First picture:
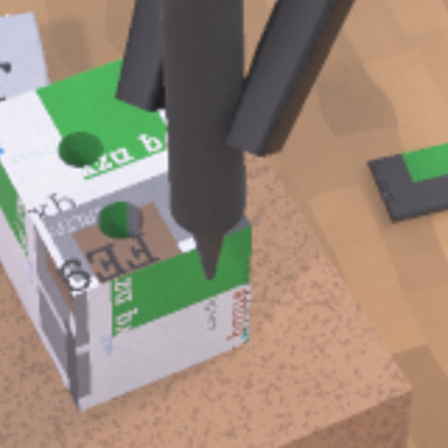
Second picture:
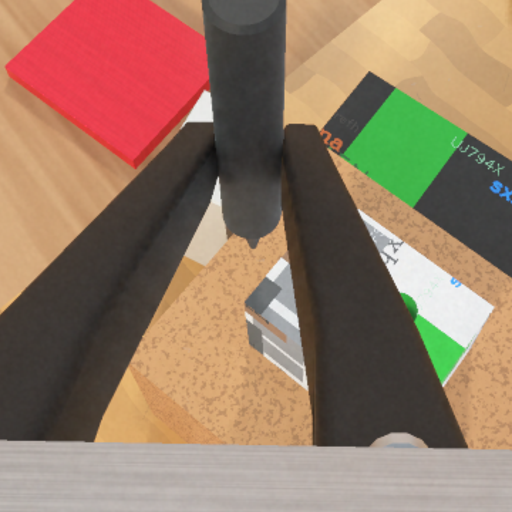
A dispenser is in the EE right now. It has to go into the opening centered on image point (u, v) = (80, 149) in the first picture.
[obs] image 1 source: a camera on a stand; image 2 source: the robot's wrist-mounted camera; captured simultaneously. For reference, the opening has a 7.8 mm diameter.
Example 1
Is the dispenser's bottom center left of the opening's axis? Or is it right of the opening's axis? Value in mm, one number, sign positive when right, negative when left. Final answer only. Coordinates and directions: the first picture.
21
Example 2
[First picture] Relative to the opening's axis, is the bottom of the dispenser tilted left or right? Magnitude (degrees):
Right, 1 degree
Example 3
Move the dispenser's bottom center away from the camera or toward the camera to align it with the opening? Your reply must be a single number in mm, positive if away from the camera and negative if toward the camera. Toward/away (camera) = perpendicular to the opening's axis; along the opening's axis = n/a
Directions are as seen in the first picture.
27
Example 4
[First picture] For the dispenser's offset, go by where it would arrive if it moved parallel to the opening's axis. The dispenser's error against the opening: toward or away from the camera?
Toward
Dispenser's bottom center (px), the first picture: [209, 276]
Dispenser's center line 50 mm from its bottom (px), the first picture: [204, 76]
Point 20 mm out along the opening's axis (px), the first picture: [76, 71]
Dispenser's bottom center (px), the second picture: [253, 246]
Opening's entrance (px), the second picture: [399, 309]
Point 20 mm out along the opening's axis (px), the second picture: [409, 279]
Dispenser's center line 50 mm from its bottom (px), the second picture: [249, 141]
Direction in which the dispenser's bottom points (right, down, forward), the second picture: [-0.05, 0.50, 0.86]
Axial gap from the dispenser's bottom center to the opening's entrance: 0 mm
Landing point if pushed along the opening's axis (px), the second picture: [253, 246]
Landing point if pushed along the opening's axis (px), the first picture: [209, 277]
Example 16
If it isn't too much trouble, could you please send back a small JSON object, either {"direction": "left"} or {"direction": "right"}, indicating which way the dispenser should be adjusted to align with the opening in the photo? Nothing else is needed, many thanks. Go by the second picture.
{"direction": "right"}
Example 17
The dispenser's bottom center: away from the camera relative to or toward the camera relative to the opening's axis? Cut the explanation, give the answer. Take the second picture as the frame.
Away
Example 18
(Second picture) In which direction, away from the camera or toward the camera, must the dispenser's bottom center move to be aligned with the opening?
Toward
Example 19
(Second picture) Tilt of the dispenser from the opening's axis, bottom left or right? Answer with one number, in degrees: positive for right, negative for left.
-1
